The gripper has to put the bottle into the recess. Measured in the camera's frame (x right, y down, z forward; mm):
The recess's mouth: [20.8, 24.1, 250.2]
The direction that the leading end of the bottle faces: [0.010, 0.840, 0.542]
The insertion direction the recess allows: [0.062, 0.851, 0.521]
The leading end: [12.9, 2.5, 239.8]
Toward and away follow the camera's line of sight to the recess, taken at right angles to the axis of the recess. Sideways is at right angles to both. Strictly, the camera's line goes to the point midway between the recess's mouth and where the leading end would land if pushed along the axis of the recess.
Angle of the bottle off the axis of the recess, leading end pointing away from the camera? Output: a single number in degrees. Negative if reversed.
+1
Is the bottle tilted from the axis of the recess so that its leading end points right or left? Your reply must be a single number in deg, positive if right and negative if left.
-3
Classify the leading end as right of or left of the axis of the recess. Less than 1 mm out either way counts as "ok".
Left
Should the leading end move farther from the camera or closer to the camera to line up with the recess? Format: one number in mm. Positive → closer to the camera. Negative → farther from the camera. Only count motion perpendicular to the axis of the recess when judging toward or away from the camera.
+2.2
